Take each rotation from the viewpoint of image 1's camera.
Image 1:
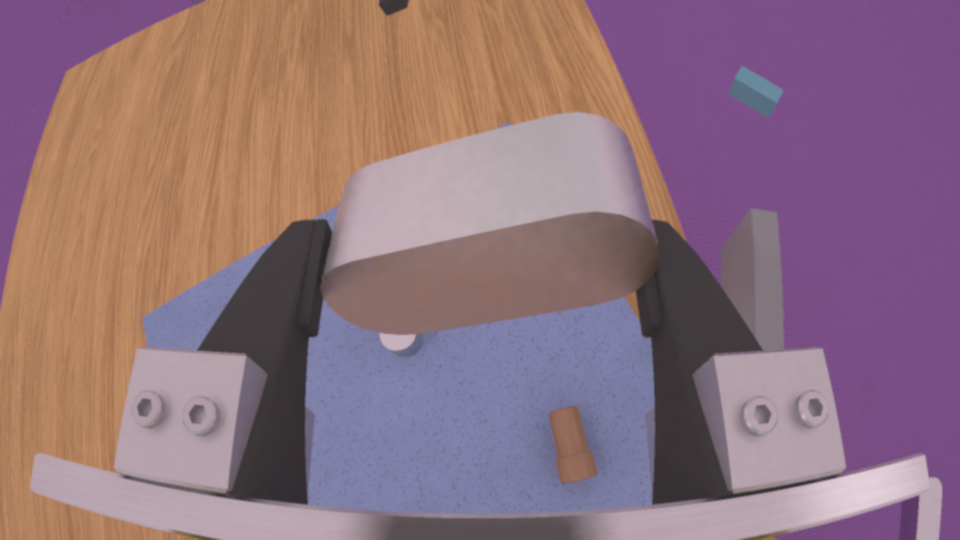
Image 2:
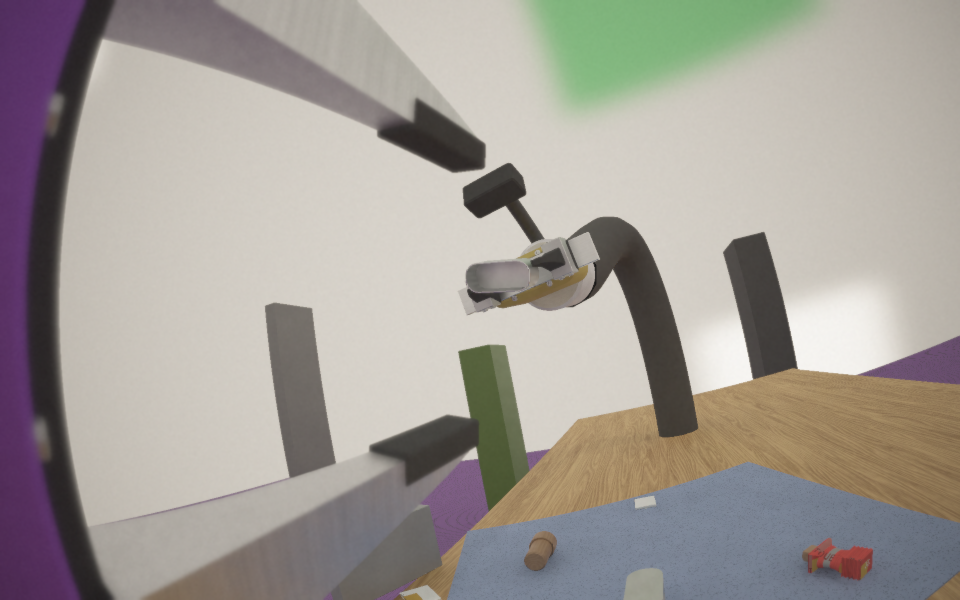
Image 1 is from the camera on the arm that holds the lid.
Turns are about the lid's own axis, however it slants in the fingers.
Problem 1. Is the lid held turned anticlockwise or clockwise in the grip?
anticlockwise

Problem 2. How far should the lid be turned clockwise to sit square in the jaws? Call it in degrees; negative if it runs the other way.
19
